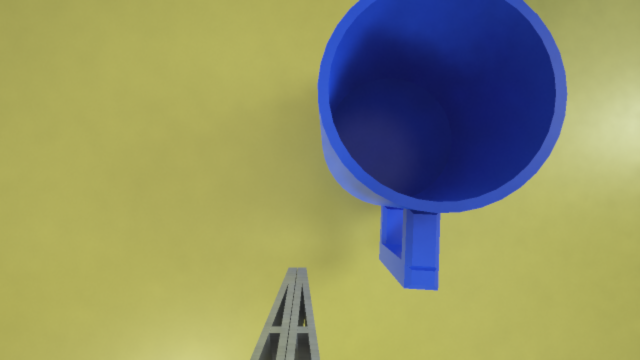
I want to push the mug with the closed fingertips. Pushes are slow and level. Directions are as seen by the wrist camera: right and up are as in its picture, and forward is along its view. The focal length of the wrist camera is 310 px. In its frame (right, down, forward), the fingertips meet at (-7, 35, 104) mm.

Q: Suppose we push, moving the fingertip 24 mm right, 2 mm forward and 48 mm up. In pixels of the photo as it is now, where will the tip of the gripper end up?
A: (368, 142)

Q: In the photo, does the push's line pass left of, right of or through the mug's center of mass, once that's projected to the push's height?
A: Left of it

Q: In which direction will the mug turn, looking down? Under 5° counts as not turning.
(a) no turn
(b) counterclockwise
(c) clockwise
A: c

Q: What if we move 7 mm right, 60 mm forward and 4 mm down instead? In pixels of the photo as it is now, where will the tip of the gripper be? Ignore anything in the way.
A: (320, 254)

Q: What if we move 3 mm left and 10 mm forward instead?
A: (291, 275)

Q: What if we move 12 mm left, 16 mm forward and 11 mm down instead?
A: (270, 297)

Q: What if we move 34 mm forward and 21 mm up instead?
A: (303, 212)

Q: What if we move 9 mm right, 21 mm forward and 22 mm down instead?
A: (324, 322)

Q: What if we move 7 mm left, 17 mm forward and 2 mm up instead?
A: (282, 266)

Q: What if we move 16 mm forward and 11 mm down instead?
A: (301, 298)
